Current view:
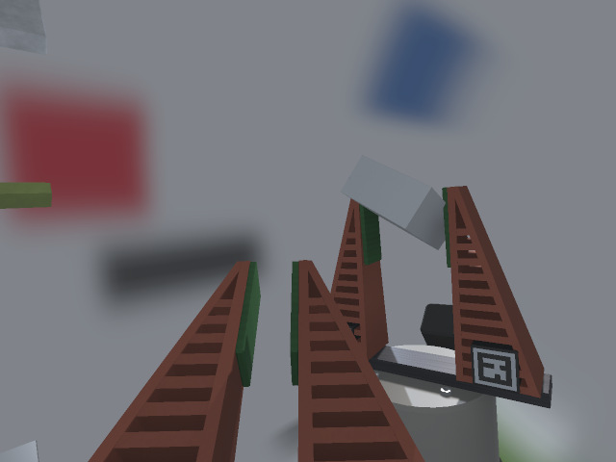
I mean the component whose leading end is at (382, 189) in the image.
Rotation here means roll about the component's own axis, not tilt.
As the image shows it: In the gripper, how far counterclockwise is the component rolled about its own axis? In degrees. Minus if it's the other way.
-30

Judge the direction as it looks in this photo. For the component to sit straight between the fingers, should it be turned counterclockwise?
yes

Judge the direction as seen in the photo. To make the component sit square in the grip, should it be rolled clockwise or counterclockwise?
counterclockwise

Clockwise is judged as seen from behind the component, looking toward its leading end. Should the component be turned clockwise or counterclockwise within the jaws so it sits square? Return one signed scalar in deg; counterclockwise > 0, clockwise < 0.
-30
